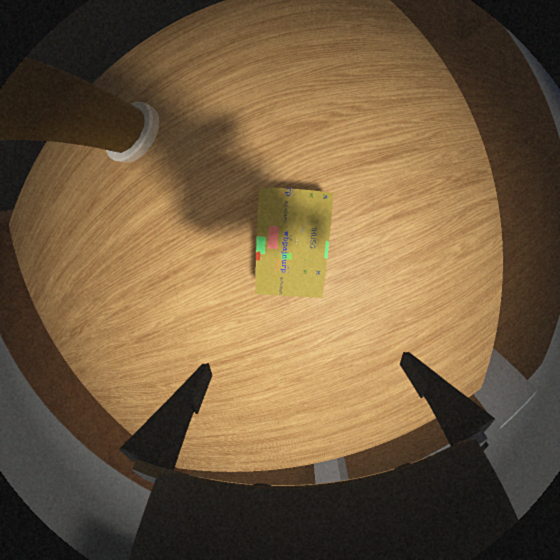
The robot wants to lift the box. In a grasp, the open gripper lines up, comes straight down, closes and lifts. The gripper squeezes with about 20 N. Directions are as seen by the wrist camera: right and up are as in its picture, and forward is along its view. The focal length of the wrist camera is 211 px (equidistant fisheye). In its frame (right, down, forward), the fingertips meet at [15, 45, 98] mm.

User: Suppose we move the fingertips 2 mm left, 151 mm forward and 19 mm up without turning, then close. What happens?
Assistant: The fingers miss it, and close on air.

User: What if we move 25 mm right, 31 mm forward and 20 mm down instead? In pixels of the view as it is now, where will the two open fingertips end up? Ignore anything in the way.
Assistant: [263, 379] and [404, 365]

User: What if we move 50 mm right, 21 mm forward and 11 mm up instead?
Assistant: [302, 340] and [441, 324]

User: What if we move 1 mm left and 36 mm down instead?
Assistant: [216, 422] and [389, 412]

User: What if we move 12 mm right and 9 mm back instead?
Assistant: [229, 378] and [426, 360]

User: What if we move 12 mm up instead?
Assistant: [209, 347] and [403, 336]

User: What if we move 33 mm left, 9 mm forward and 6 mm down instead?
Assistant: [167, 365] and [339, 367]

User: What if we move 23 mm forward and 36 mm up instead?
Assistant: [219, 298] and [386, 291]

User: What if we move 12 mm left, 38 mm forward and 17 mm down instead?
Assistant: [213, 368] and [356, 363]
